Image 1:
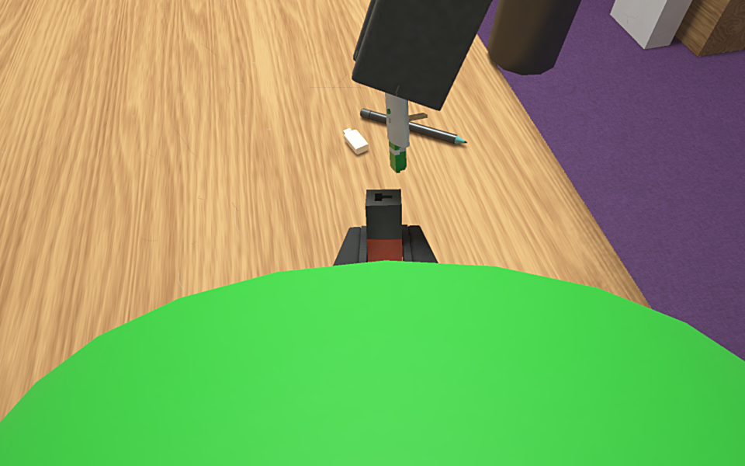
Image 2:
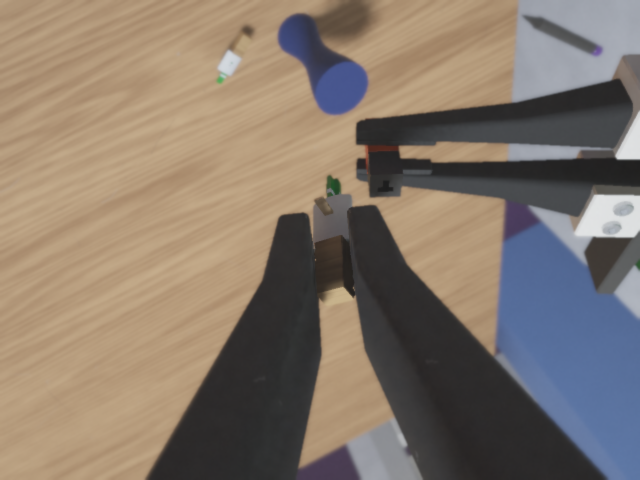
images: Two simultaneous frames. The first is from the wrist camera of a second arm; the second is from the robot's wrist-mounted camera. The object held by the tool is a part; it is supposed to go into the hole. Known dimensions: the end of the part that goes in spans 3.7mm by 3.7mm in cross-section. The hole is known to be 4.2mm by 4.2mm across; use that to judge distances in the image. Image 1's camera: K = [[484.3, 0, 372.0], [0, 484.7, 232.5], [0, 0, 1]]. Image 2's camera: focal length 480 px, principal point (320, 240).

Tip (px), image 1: (399, 170)
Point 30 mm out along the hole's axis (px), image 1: (379, 66)
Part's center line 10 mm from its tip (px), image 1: (397, 133)
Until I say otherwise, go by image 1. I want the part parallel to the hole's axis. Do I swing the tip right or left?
Left
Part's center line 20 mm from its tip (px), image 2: (333, 240)
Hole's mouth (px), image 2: (385, 186)
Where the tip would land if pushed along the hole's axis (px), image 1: (399, 172)
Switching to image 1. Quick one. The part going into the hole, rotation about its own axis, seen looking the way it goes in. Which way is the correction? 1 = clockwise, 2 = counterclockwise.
1
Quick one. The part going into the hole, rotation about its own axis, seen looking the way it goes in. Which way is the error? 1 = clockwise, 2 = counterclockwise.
2
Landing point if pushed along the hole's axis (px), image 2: (331, 176)
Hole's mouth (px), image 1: (383, 197)
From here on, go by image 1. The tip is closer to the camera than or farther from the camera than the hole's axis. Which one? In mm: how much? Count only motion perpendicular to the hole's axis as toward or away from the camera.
14.2 mm farther
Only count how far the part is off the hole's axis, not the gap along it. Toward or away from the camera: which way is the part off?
Away from the camera
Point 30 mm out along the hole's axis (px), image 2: (397, 280)
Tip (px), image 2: (331, 178)
